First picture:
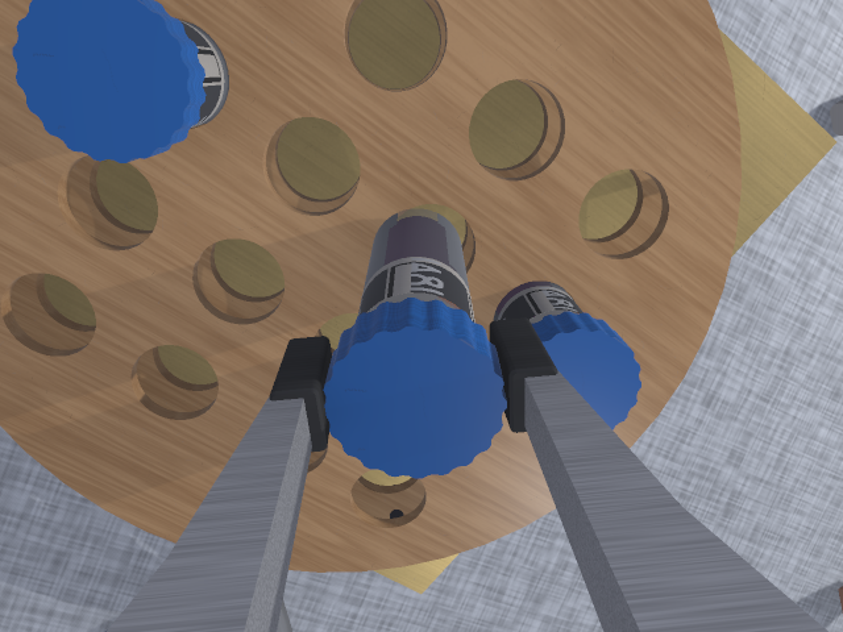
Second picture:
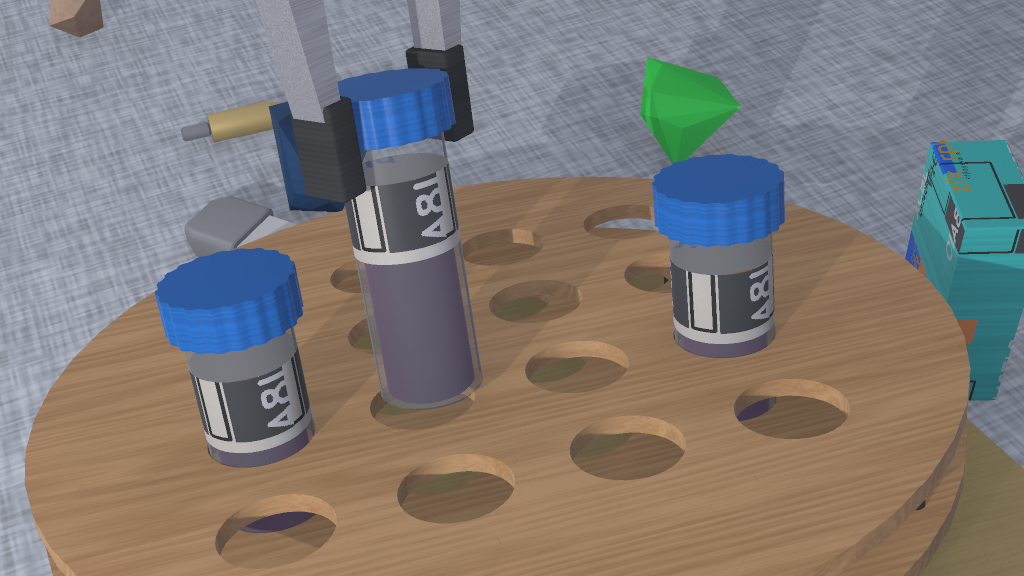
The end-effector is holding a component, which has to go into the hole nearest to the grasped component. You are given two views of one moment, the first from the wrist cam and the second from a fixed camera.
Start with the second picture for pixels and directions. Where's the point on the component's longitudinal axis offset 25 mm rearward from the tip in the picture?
(415, 291)

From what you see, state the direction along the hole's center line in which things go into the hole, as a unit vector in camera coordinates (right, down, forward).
[0.11, 0.89, 0.44]

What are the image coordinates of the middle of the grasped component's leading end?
(432, 389)

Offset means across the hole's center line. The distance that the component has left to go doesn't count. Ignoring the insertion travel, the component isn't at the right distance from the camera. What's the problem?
It's too far from the camera.

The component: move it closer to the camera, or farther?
Closer

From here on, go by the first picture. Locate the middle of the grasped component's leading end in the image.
(417, 250)

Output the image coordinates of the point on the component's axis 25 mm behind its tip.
(416, 287)

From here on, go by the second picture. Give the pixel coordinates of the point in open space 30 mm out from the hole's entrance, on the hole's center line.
(404, 287)

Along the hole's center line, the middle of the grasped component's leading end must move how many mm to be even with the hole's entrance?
1.2 mm

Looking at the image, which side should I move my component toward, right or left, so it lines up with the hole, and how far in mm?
Left, 2.8 mm

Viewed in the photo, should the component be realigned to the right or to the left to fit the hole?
Left

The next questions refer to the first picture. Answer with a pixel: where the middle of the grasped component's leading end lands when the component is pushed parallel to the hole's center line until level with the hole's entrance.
(417, 249)

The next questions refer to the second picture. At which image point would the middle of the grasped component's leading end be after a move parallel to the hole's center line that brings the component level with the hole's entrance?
(433, 393)

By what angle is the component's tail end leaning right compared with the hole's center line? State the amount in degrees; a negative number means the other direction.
-1

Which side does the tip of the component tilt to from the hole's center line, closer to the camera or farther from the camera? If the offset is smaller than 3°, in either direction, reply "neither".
Closer

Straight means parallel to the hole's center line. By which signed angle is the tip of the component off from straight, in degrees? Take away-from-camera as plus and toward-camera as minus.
-6°

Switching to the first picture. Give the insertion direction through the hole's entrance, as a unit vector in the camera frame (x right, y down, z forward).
[-0.05, -0.39, 0.92]

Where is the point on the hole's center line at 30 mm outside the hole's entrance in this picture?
(439, 284)

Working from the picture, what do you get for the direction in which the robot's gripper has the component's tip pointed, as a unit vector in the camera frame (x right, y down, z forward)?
[0.00, -0.46, 0.89]

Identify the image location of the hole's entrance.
(430, 249)

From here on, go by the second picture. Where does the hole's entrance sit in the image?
(422, 400)

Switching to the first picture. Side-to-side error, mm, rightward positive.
-3.6 mm

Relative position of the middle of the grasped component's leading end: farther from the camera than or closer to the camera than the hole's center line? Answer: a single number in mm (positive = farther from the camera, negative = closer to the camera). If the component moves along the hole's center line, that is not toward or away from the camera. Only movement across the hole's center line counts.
-0.8
